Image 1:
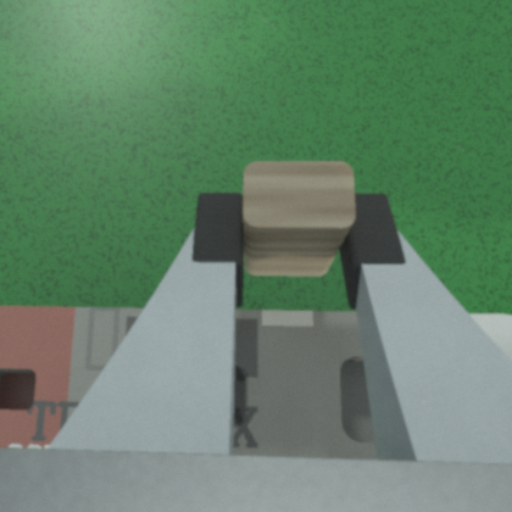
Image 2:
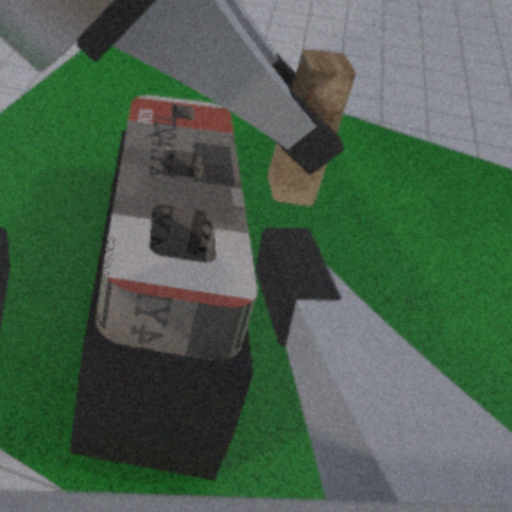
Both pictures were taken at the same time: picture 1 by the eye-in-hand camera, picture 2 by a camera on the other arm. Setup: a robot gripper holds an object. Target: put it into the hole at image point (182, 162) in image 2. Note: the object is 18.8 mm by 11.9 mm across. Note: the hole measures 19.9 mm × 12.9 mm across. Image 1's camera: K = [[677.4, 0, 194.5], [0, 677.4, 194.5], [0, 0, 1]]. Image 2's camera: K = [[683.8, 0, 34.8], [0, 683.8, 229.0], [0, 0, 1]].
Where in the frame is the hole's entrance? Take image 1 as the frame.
(200, 393)
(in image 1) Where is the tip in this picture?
(286, 249)
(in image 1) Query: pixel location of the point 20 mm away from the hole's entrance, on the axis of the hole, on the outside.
(194, 389)
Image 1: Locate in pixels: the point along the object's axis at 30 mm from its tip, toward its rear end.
(294, 211)
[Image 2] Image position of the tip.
(290, 188)
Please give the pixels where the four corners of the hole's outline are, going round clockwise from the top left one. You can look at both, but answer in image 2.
(164, 147), (201, 152), (202, 178), (162, 173)
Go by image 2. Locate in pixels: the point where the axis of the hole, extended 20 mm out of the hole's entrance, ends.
(193, 107)
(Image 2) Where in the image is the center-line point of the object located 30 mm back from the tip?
(318, 95)
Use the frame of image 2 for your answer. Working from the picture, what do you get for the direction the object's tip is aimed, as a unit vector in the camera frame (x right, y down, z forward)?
[-0.06, 0.84, 0.54]
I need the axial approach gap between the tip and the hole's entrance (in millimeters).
5.3 mm
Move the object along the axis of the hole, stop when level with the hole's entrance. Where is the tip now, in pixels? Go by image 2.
(285, 203)
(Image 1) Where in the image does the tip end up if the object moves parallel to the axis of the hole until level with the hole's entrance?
(284, 255)
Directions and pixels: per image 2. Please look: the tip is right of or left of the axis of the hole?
Right
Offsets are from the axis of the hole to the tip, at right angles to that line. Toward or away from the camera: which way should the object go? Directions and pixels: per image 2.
Away from the camera
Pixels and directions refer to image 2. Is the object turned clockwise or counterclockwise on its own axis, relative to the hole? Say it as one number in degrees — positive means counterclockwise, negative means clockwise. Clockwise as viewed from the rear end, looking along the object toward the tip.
0.0
